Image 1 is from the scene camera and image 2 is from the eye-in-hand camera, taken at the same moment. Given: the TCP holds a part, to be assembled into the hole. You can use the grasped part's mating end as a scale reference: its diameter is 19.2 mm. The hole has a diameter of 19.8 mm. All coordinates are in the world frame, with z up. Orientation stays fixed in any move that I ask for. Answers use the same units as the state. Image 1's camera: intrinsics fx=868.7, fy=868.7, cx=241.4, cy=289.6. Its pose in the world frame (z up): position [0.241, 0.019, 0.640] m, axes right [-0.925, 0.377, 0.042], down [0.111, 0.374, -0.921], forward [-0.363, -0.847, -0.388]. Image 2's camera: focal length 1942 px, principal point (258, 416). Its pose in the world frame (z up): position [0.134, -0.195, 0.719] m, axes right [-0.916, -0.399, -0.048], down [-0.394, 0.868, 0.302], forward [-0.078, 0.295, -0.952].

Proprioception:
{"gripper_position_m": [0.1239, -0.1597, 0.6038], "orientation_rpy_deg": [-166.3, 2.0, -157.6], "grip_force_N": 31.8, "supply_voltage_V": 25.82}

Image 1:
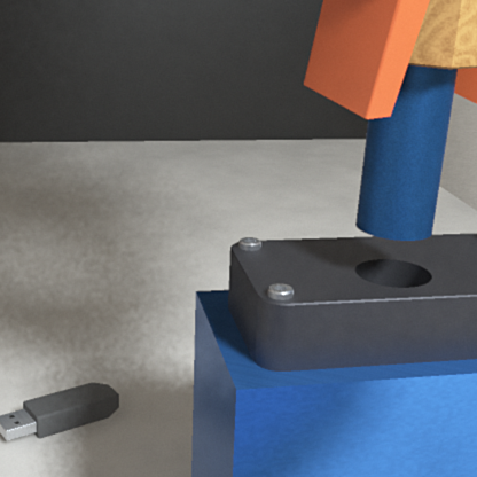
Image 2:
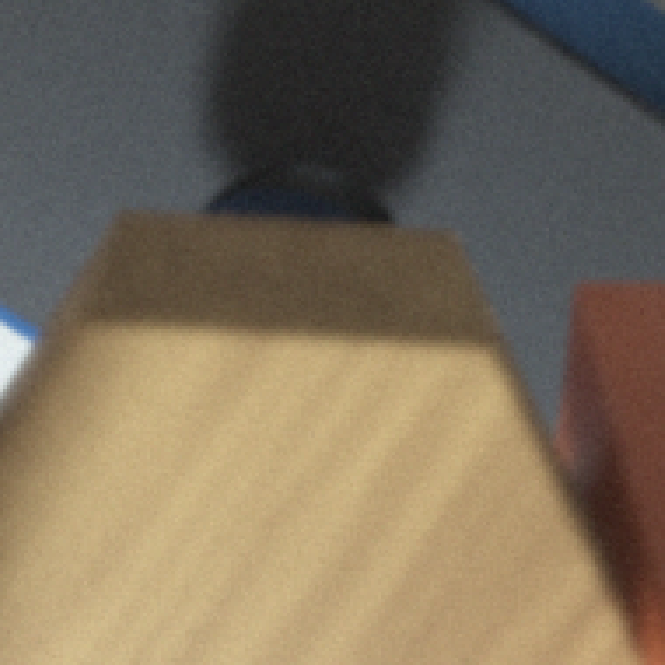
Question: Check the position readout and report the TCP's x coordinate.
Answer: 0.1239 m
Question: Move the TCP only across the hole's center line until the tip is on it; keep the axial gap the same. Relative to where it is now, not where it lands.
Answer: [-0.0015, 0.0000, 0.0000]
